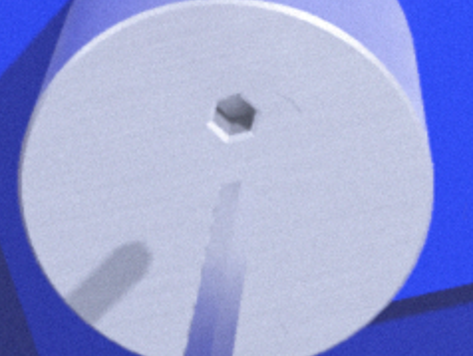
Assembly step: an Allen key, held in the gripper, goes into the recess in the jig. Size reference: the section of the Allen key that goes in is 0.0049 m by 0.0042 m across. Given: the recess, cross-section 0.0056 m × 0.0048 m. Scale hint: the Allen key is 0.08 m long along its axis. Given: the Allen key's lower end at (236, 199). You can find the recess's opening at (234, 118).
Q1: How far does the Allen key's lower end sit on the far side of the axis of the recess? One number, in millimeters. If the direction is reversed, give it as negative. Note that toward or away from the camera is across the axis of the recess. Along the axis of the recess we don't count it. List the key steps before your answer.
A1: Tip at (236, 199), recess at (234, 118)
Gap along the axis ≈ 15.7 mm
Pushed straight in, it lands at (241, 139)
Its miss has a component of 20.3 px away from the camera
Scale that way ≈ 7.56 px/mm
Offset = 20.3 / 7.56 = 2.7 mm
So: 2.7
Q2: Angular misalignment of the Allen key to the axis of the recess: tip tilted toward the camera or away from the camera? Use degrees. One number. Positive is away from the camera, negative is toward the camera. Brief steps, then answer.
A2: If it were straight, the Allen key would be seen about 27° from end-on
It's seen about 21° from end-on
Its tail end leans 27 - 21 = 6° toward the camera, so its tip points away from the camera
So: 6
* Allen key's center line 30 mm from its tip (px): (215, 311)
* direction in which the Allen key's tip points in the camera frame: [0.01, -0.20, 0.98]
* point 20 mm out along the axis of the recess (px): (227, 194)
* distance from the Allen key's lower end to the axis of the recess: 2.9 mm
